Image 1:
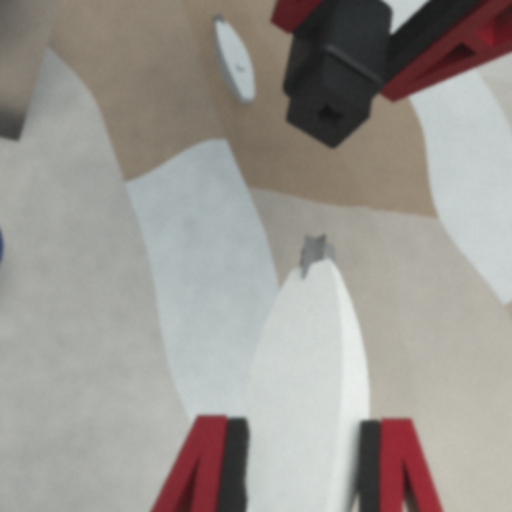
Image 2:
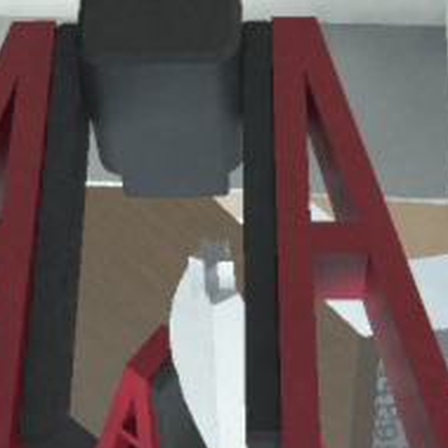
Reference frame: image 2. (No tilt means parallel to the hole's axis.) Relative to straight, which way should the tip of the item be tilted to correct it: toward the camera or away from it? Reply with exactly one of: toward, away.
toward
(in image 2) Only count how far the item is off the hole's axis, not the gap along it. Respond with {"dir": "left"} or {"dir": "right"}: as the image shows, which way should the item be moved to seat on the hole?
{"dir": "left"}
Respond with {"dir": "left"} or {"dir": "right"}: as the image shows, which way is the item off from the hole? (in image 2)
{"dir": "right"}
